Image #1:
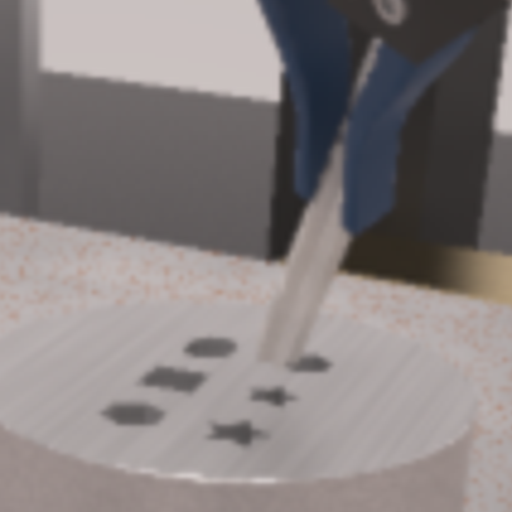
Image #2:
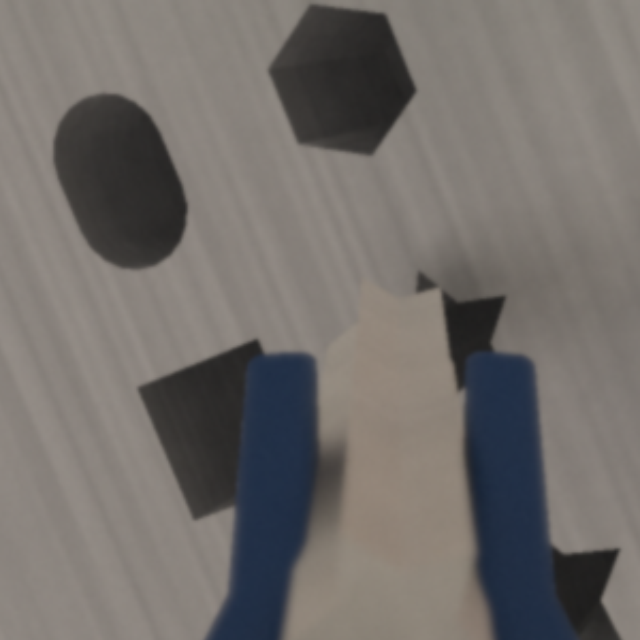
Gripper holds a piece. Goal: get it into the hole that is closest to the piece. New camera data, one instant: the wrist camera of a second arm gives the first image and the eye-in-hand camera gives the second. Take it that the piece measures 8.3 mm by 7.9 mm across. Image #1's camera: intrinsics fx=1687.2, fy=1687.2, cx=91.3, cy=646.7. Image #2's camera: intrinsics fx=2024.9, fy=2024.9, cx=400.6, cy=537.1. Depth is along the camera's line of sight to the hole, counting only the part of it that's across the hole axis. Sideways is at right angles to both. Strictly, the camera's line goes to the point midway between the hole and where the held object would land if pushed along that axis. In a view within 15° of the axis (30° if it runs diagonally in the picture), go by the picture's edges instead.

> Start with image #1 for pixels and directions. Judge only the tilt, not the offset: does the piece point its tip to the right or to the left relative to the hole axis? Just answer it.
Left
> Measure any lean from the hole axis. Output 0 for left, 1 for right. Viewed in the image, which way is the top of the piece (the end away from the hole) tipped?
1
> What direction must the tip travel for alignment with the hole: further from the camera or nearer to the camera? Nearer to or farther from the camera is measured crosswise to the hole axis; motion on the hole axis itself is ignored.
Nearer
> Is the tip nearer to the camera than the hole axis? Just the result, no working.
No
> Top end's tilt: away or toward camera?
toward
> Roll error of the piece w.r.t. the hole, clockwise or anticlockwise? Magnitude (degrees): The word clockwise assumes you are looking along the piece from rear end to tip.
4.1° anticlockwise
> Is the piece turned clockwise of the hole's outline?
No.
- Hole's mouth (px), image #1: [272, 396]
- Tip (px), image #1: [274, 357]
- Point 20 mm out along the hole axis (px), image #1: [281, 283]
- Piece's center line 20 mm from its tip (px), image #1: [313, 259]
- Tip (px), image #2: [393, 335]
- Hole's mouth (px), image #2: [448, 344]
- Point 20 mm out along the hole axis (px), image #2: [341, 407]
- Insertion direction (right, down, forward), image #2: [0.34, -0.27, 0.90]
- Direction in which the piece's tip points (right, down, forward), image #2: [0.00, -0.29, 0.96]
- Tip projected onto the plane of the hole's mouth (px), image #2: [424, 318]
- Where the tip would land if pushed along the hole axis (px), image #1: [271, 391]
